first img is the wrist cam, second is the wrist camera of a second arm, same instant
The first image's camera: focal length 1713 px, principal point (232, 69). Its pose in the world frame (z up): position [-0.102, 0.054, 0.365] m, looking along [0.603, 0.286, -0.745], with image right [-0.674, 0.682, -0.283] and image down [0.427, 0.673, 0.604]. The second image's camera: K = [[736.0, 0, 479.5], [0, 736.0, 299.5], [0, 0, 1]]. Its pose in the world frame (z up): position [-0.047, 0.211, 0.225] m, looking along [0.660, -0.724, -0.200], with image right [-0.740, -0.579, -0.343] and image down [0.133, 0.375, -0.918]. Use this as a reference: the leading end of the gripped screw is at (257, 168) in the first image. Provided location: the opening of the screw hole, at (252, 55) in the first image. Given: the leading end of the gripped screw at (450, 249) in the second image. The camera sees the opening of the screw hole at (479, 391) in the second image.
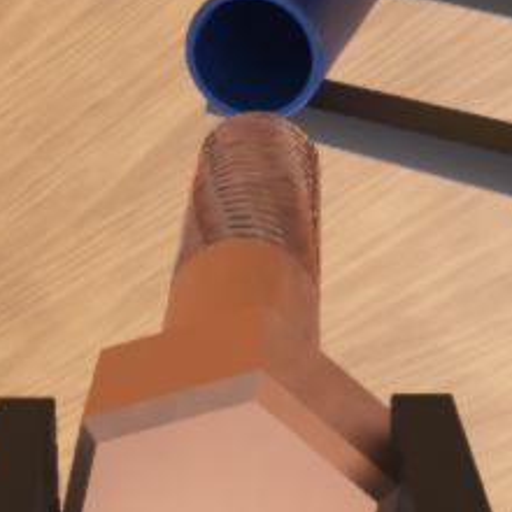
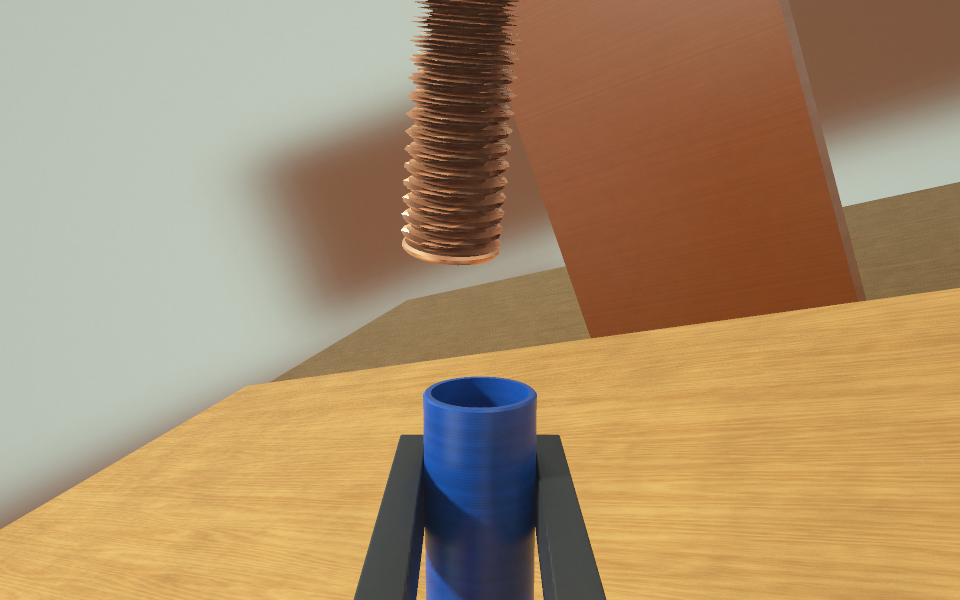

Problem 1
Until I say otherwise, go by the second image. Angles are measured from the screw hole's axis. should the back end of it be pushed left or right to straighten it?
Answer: left

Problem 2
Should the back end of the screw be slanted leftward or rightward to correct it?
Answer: It should be slanted leftward.

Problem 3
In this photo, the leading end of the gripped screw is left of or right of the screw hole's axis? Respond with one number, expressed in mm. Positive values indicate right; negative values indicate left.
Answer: -4.8

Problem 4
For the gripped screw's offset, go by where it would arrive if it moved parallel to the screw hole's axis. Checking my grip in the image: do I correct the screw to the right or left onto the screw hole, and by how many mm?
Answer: Right, 4.8 mm

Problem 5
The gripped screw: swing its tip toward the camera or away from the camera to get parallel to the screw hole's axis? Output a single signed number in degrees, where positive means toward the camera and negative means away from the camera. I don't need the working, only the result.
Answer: 11.8

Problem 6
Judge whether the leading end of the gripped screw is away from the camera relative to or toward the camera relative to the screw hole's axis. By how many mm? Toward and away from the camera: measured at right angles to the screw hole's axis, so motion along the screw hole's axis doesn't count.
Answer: Toward, 8.5 mm

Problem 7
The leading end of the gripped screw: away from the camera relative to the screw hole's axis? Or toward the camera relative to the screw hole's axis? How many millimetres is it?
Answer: Toward, 8.5 mm
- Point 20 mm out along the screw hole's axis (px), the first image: (213, 101)
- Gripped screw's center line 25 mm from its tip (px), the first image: (250, 242)
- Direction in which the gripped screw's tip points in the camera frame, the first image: [0.05, -0.27, 0.96]
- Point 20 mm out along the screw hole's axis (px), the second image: (479, 279)
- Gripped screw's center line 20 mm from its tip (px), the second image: (459, 120)
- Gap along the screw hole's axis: 26.0 mm
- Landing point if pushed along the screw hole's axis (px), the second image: (451, 407)
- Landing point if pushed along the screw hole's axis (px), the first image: (303, 102)

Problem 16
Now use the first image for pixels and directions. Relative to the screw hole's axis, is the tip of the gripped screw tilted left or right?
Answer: Left

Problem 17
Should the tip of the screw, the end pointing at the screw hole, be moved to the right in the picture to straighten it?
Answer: Yes

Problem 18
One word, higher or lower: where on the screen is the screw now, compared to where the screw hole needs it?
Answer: lower

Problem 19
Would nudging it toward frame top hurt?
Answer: No
